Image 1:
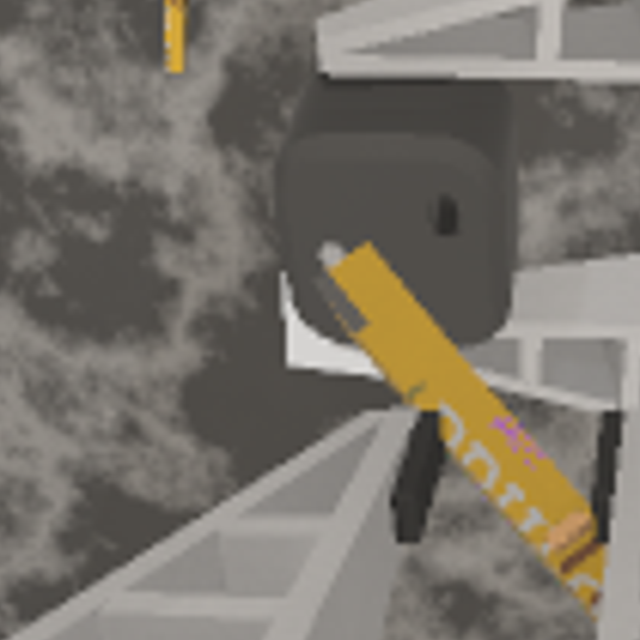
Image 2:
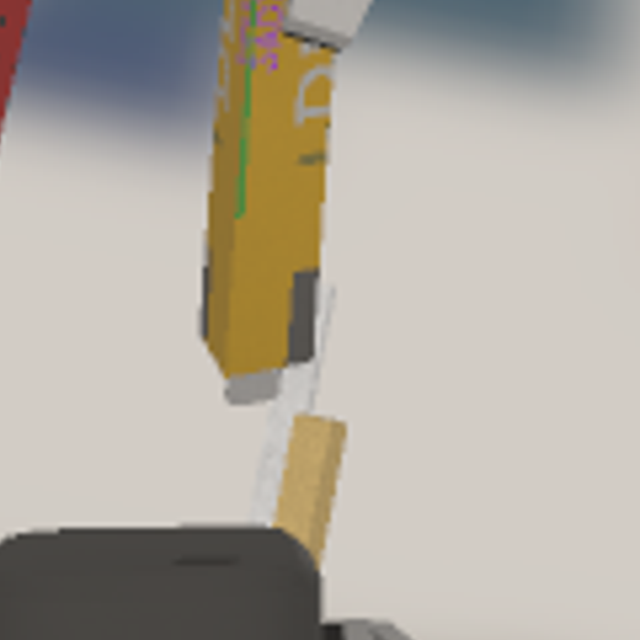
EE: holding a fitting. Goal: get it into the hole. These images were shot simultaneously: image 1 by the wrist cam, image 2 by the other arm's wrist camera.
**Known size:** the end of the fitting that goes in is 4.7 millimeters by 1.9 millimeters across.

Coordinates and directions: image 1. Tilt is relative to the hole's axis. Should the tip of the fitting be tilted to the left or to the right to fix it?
The tip should be tilted to the right.
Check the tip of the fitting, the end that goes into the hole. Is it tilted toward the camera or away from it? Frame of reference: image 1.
Away from it
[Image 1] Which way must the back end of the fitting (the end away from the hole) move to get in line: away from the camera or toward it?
Away from the camera
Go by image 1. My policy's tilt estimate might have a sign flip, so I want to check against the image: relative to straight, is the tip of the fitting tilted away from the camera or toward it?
The tip is tilted away from the camera.
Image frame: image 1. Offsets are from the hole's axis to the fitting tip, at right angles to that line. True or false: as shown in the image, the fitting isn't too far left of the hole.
False
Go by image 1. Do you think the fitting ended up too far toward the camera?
Yes
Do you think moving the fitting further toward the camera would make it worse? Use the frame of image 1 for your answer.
Yes
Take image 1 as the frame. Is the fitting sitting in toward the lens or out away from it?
in
